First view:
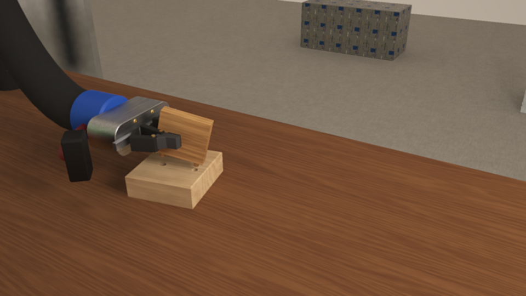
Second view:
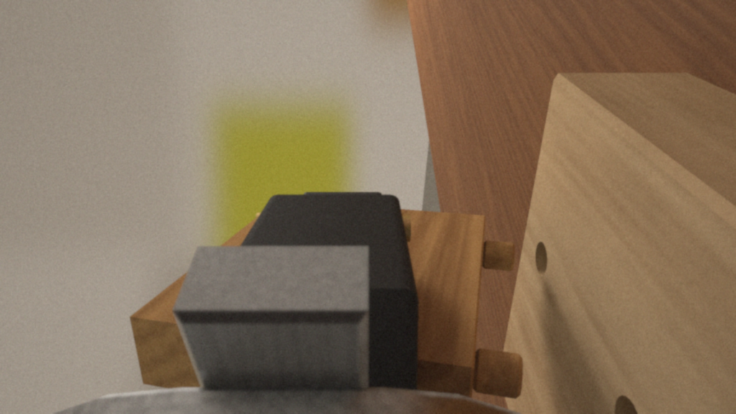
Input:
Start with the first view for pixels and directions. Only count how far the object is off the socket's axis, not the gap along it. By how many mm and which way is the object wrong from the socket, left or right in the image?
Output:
1.3 mm right

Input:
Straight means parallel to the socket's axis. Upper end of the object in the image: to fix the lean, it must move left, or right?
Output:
left

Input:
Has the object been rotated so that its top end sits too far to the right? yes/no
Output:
yes

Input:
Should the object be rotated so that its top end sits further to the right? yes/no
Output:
no

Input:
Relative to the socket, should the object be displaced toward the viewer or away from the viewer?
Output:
Away from the viewer

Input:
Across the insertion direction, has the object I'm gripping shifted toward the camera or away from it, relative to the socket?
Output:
It has shifted toward the camera.

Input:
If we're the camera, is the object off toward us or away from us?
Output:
toward us

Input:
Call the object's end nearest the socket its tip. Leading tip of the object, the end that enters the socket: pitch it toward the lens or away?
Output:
Toward the lens

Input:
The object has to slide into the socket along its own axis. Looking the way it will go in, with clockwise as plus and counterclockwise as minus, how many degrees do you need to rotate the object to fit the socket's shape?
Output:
+9°

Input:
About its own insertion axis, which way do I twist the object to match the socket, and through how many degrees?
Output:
Clockwise, through 9 degrees.

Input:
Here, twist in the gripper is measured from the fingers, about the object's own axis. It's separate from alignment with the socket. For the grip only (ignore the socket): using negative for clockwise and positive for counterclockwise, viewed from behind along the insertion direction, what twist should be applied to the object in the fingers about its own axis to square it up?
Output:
-17°

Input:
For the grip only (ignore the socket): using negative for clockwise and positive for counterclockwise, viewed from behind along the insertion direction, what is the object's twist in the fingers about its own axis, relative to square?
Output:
17°

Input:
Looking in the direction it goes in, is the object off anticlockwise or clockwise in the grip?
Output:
anticlockwise
